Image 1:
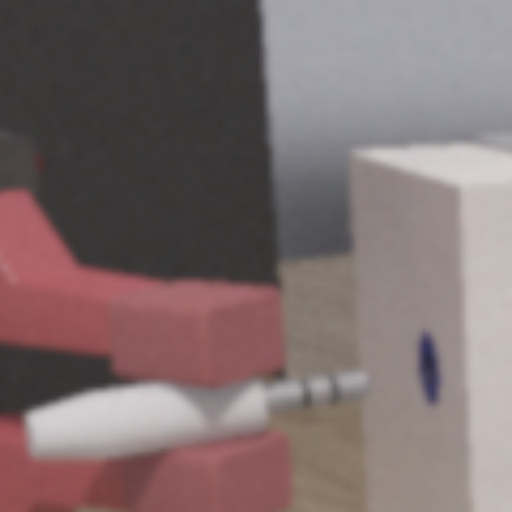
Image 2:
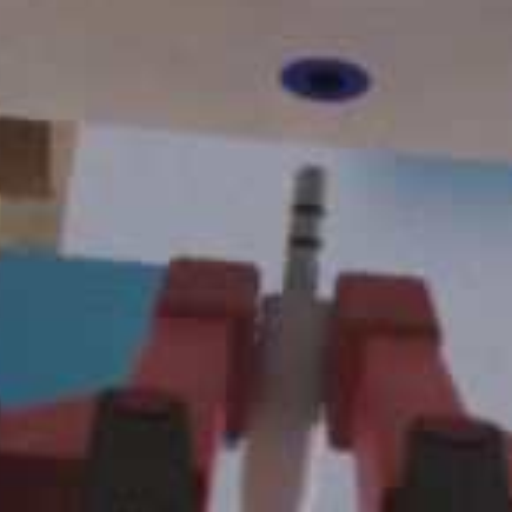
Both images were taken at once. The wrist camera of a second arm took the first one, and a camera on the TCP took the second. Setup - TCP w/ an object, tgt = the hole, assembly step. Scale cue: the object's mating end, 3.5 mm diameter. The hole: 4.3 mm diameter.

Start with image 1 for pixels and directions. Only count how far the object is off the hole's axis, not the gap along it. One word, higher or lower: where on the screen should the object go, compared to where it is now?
higher

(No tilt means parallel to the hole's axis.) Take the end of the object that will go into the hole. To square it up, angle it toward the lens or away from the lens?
Toward the lens

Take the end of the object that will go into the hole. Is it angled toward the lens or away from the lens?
Away from the lens

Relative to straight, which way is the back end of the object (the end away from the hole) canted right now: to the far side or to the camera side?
Camera side

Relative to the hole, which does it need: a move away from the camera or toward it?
away

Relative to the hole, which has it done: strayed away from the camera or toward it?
toward

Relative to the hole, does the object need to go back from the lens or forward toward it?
Back from the lens, 3 mm.

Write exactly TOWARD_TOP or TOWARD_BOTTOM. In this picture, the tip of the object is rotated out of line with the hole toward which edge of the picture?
TOWARD_TOP

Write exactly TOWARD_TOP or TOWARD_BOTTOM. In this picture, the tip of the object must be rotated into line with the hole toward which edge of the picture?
TOWARD_BOTTOM
